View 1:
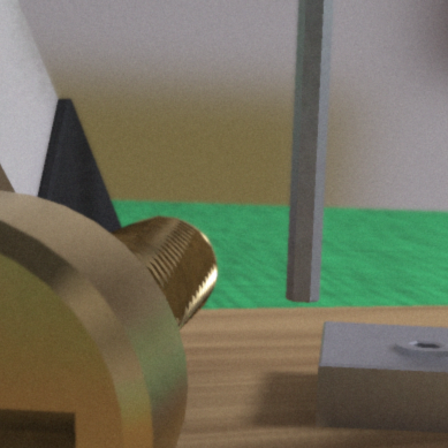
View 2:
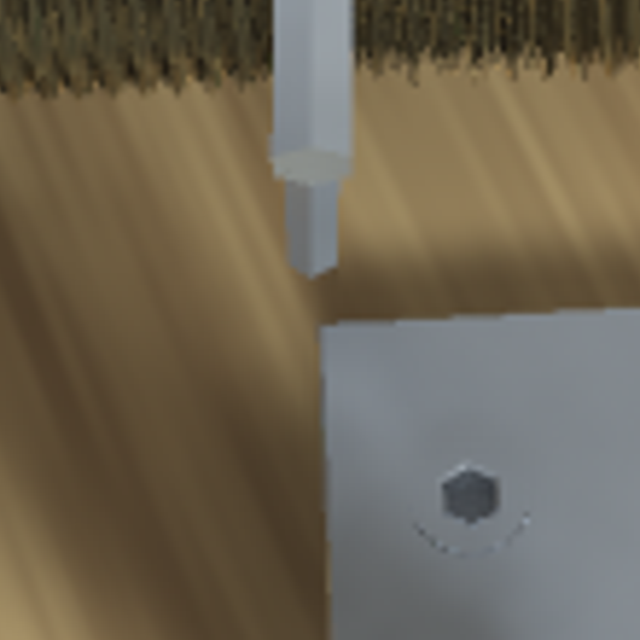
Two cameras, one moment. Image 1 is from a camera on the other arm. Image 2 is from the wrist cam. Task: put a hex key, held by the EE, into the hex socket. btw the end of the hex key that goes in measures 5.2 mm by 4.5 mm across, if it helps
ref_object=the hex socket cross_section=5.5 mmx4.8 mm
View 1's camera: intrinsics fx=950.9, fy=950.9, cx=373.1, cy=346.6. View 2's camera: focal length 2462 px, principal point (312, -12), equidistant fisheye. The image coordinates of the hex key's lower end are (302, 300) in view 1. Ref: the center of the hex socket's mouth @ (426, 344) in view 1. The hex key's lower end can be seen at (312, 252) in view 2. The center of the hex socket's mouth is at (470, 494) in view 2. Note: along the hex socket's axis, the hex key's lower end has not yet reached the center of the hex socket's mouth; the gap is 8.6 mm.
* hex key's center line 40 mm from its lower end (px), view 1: (314, 31)
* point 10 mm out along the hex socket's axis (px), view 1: (431, 286)
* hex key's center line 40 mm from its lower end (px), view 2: (312, 50)
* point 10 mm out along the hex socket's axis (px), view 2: (470, 461)
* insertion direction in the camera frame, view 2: [0.05, 0.48, 0.88]
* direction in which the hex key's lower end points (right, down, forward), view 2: [0.00, 0.48, 0.88]
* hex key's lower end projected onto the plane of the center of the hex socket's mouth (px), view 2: (317, 287)
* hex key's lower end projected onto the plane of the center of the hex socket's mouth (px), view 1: (300, 355)

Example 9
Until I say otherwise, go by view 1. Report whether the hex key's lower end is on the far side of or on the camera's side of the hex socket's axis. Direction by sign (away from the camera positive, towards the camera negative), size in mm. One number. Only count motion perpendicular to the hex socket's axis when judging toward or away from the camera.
-14

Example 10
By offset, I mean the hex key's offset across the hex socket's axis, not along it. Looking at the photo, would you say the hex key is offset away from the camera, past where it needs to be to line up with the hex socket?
No

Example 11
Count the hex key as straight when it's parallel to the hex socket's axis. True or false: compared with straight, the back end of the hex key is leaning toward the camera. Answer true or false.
false

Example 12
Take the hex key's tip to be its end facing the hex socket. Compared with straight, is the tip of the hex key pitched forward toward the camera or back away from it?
The tip is pitched forward toward the camera.

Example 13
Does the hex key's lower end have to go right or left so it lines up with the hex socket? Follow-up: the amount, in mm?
right, 21 mm

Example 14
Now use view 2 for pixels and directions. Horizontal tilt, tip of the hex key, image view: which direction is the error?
Left

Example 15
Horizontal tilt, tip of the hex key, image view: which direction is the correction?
Right
